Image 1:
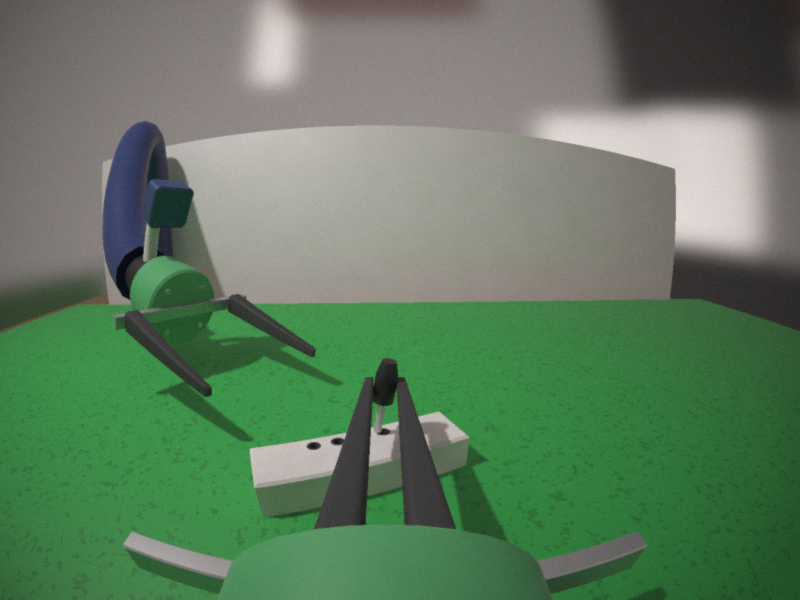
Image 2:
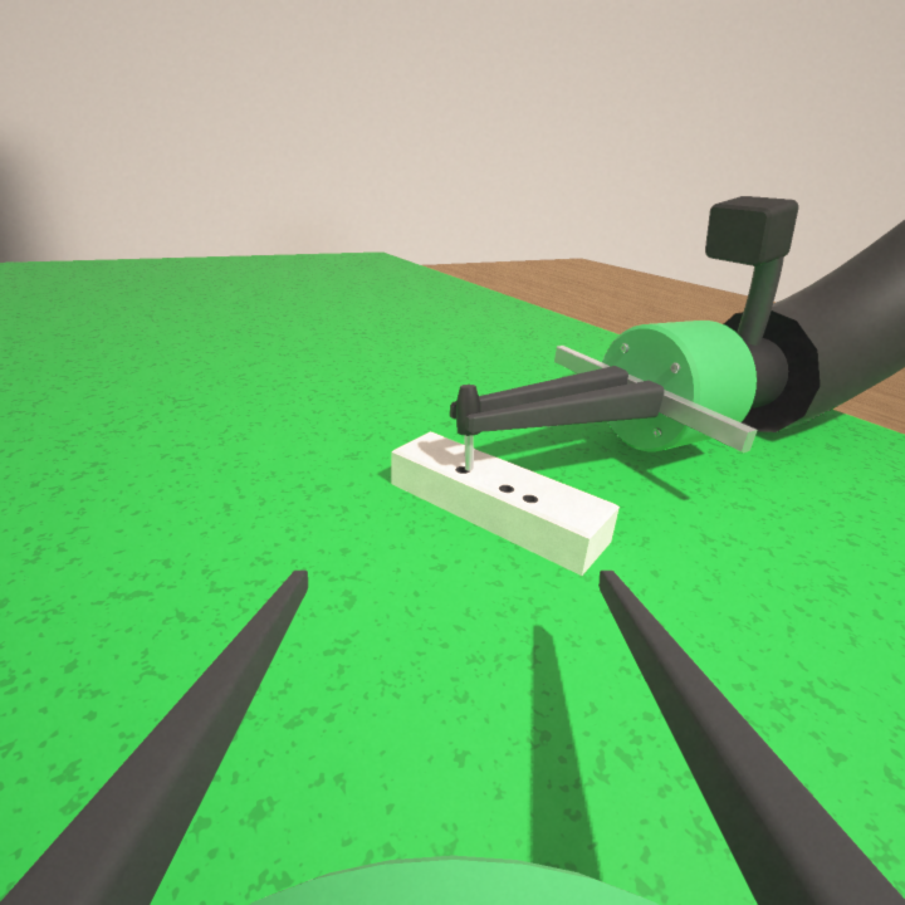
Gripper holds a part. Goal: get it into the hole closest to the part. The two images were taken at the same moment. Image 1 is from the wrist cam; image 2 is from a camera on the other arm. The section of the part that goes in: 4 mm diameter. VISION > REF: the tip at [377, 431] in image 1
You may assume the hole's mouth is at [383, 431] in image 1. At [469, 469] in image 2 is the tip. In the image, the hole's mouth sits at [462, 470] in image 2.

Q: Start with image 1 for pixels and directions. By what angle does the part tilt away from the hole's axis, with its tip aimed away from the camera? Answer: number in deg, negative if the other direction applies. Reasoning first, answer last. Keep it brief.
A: Tip at [377, 431]
30 mm back along its center line: [386, 378]
If it were straight, that would be at [376, 377]
The difference has a component of 0.0 px away from the camera
At about 0.9 px/mm, that's 0.0 / 0.9 = 0.0 mm
Its back end leans asin(0.0 / 30) = 0° that way
Final answer: 0
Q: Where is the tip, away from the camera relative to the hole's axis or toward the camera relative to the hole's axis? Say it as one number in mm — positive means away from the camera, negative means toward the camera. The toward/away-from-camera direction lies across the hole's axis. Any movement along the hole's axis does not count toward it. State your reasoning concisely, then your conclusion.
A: Image 1: tip at [377, 431], hole at [383, 431]
Image 2: tip at [469, 469], hole at [462, 470]
Let g be the gap along the axis, d the offset away from image 1's camera, and s the offset to the right in image 1
s ≈ -3.1 mm
In image 1 it looks 0.3 mm out along the axis: 0.83 g + 0.55 d + 0.01 s = 0.3
In image 2 it looks 0.4 mm out along the axis: 0.87 g - 0.27 d + 0.42 s = 0.4
Solving: g = 1.5 mm, d = -1.6 mm
Final answer: -1.6
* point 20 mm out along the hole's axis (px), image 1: [383, 397]
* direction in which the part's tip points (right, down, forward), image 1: [-0.15, 0.97, 0.20]
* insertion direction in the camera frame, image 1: [0.00, 0.98, 0.20]
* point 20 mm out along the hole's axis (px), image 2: [465, 430]
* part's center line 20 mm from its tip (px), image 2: [468, 427]
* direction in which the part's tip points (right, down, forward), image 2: [0.03, 0.94, 0.34]
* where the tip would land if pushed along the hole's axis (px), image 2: [469, 472]
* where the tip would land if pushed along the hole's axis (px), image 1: [377, 433]
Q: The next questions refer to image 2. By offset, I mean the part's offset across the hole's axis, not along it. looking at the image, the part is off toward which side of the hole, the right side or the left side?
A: the right side
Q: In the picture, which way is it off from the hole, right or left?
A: right
